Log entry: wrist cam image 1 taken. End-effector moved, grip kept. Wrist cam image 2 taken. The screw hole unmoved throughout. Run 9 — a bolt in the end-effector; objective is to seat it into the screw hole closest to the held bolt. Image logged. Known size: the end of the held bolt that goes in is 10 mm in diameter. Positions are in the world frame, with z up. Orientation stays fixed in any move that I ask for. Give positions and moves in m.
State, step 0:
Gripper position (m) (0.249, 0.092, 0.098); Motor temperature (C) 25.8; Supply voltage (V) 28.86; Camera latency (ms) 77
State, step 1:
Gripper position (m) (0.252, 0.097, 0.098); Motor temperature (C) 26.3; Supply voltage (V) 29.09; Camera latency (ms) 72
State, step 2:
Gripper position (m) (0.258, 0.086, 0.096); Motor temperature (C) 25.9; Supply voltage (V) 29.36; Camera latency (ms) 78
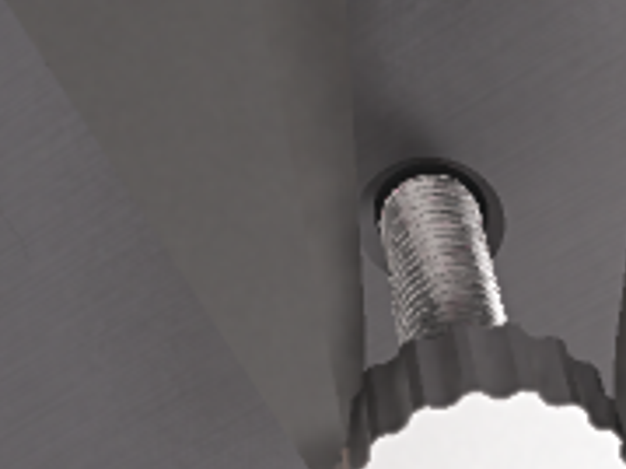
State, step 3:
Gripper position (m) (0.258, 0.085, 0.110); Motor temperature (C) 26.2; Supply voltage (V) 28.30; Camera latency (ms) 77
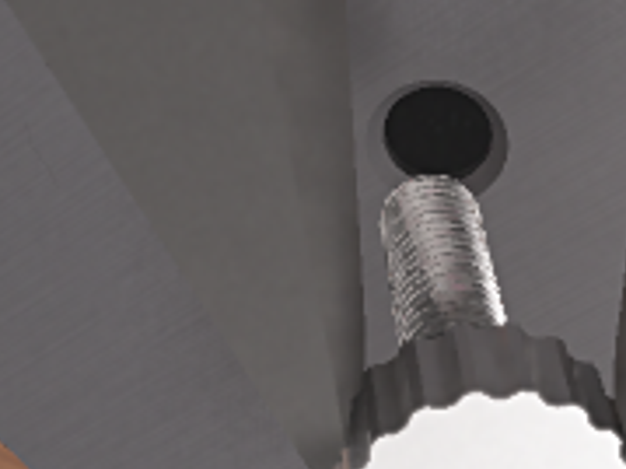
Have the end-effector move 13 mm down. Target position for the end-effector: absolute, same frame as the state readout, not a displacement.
(0.258, 0.085, 0.097)
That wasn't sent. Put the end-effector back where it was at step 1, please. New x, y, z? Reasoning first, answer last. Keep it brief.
Now at (0.258, 0.085, 0.110)
Move by (-0.006, 0.012, -0.012)
x: 0.258 - 0.006 = 0.252
y: 0.085 + 0.012 = 0.097
z: 0.110 - 0.012 = 0.098
Answer: (0.252, 0.097, 0.098)
